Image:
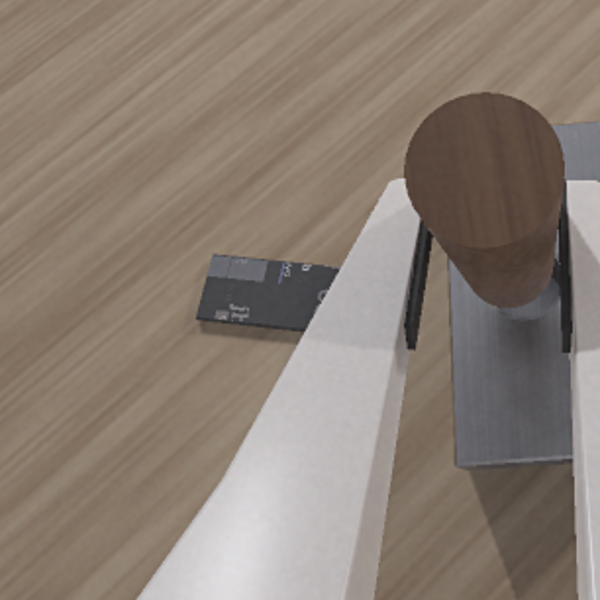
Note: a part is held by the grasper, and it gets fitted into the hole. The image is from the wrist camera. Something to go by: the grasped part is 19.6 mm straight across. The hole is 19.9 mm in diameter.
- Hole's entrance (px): (523, 278)
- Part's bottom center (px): (508, 263)
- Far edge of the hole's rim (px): (515, 242)
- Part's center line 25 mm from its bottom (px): (503, 243)
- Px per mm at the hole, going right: 3.9
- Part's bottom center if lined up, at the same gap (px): (517, 244)
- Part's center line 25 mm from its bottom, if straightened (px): (499, 226)
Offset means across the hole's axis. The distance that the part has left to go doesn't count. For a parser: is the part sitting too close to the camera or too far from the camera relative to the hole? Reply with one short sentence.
It is too close to the camera.
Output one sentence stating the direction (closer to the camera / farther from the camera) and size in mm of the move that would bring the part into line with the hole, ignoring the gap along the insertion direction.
Move it 3.9 mm farther from the camera.
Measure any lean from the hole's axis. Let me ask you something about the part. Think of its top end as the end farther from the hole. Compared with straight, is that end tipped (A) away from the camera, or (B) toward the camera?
B
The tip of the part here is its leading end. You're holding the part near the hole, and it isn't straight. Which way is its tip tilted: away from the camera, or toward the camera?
away
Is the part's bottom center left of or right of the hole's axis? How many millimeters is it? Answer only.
2.8 mm left
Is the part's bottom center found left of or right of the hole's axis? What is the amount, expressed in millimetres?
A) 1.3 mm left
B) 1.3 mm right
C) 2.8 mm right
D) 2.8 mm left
D
